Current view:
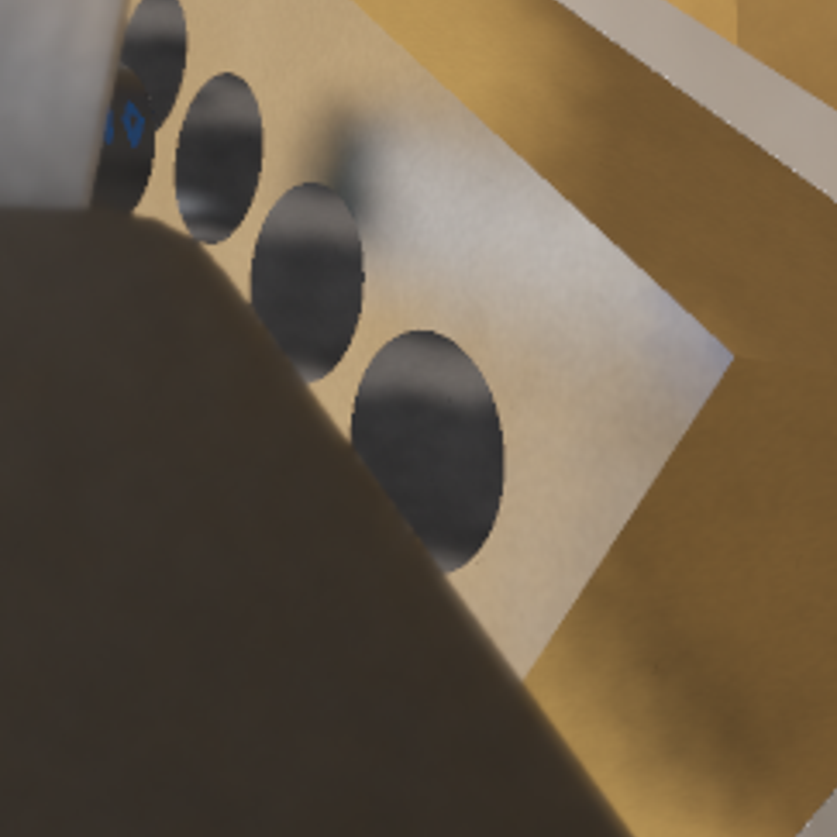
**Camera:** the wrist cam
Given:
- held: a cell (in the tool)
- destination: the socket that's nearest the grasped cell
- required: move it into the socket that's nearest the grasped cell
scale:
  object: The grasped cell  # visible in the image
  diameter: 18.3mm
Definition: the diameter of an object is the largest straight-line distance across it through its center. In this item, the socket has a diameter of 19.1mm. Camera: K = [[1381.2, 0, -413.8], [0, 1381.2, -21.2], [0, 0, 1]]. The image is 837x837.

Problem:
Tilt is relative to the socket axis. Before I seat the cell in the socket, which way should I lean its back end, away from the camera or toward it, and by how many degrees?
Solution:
Away from the camera, by 8 degrees.
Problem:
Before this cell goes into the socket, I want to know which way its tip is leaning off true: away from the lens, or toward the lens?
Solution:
Away from the lens
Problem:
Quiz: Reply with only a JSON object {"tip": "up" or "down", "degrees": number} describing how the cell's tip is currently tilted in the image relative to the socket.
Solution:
{"tip": "up", "degrees": 3}
